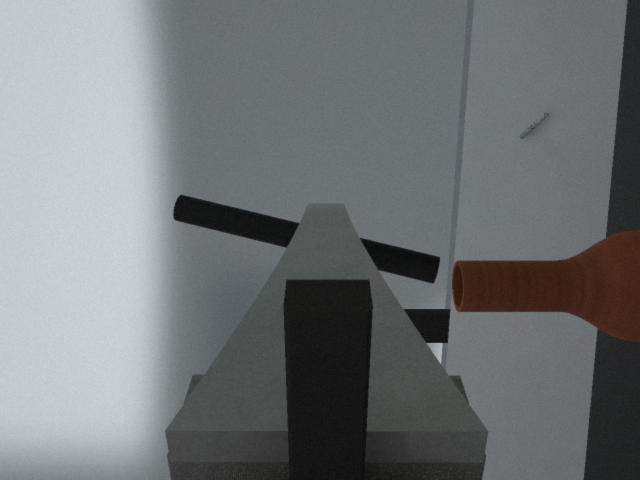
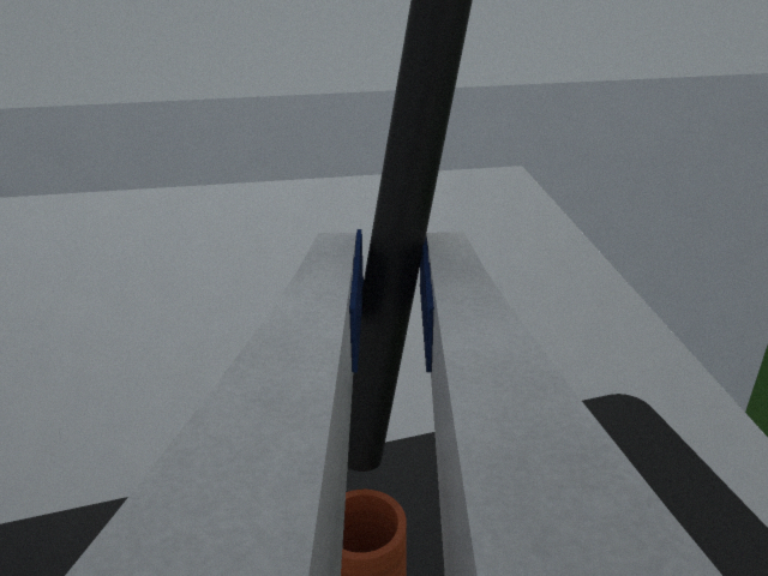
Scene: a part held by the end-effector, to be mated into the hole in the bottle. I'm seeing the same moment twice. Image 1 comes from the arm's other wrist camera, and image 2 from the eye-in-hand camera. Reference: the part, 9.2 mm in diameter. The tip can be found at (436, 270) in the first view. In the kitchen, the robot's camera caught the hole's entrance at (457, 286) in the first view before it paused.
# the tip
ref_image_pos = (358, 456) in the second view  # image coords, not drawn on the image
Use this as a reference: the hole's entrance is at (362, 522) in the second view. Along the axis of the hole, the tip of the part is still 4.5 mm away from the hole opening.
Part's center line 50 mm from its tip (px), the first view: (290, 234)
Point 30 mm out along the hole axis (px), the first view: (361, 286)
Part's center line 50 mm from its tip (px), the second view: (403, 206)
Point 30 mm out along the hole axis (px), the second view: (356, 392)
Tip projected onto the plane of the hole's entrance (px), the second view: (358, 473)
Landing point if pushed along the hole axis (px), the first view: (449, 270)

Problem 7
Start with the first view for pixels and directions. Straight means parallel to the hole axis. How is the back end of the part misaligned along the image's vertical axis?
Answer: Tilted up

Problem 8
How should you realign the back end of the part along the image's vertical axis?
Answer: Tilt it down

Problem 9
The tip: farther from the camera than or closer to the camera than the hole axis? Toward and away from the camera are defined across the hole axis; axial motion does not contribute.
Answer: Farther

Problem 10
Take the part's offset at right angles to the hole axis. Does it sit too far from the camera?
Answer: Yes.

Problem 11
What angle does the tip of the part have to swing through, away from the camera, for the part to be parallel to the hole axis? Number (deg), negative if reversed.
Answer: 3

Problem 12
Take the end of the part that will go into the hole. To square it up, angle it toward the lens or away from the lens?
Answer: Away from the lens
